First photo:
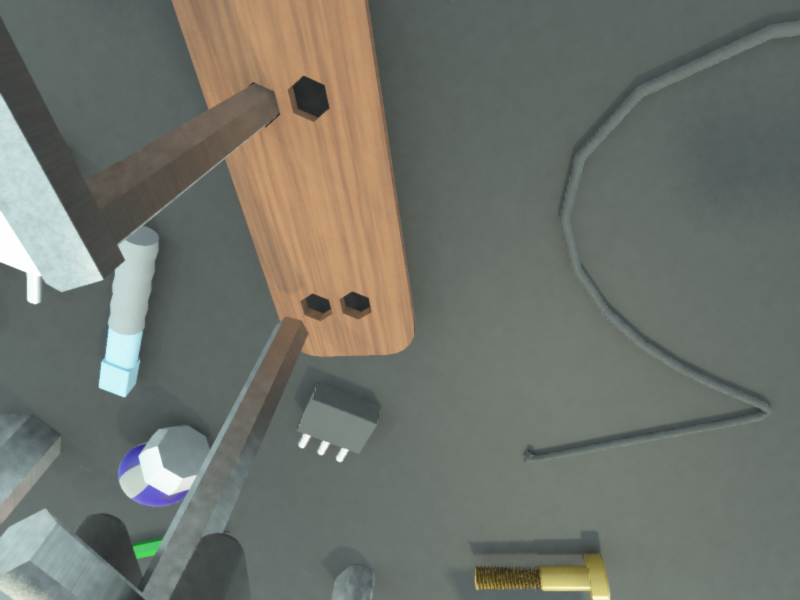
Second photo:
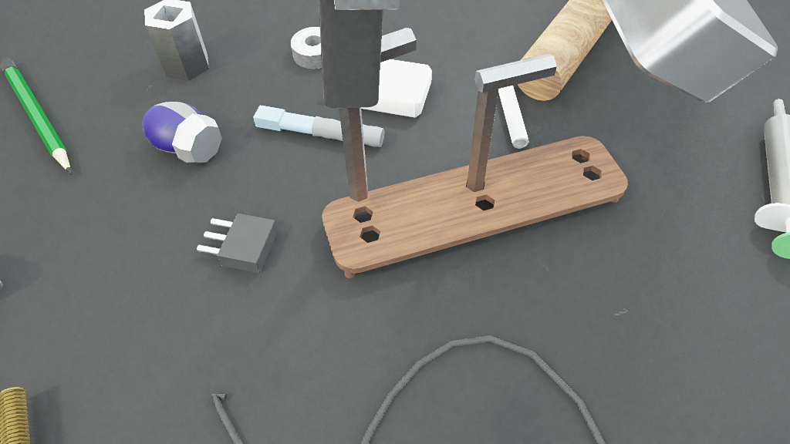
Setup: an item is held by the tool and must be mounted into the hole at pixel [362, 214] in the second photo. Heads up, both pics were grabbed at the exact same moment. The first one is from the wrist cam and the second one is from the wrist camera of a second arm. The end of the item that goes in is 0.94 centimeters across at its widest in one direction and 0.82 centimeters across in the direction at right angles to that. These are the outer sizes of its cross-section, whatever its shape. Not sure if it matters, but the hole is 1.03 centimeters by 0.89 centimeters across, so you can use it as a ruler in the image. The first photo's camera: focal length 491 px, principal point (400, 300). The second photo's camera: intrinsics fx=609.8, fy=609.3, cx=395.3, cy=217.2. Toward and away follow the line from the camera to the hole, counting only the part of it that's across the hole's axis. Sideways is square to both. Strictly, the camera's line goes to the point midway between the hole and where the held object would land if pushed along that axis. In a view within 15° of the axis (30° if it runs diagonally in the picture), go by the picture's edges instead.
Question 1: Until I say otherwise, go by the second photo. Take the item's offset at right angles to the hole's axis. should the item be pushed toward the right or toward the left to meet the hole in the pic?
toward the right
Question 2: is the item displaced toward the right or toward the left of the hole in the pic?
toward the left
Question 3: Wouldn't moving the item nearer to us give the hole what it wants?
Yes
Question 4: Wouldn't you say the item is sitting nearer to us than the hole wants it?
No
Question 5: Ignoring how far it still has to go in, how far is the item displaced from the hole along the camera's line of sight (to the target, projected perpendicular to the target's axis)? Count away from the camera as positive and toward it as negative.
+4 mm
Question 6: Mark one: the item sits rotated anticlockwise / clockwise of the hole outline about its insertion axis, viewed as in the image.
anticlockwise
